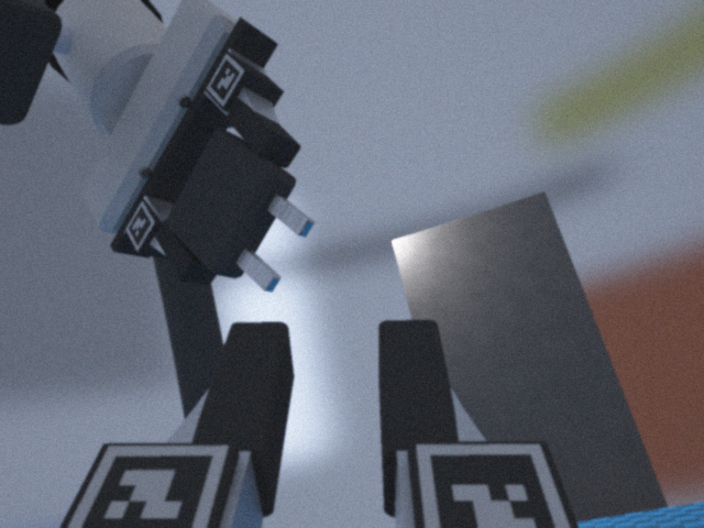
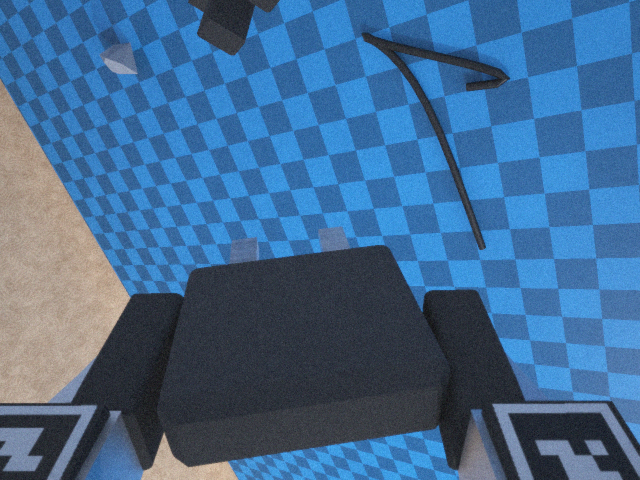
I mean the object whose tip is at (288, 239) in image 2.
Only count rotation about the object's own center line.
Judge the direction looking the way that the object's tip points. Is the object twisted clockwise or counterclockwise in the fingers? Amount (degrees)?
counterclockwise, 3 degrees

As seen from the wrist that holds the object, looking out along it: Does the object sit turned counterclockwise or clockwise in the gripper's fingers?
counterclockwise

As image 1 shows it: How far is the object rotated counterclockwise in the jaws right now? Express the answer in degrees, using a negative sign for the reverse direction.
-3

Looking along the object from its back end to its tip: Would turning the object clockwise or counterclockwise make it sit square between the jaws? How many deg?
clockwise, 3 degrees
